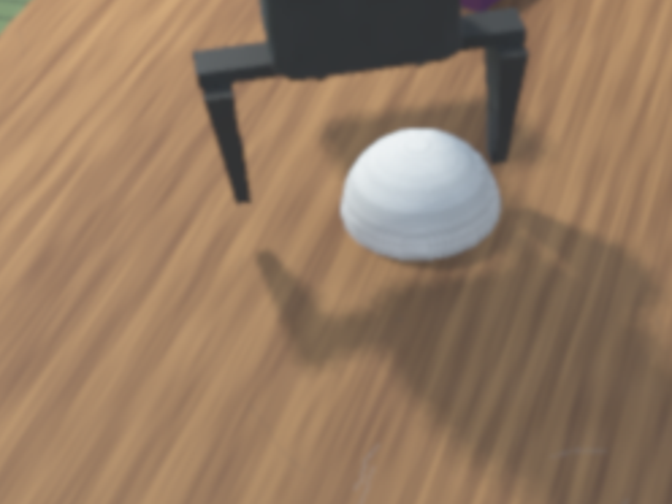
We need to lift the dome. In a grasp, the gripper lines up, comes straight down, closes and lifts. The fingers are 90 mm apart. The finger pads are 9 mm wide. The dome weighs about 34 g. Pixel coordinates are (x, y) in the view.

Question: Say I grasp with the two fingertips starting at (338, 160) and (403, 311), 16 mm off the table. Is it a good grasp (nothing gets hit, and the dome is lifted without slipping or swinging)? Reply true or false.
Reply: false
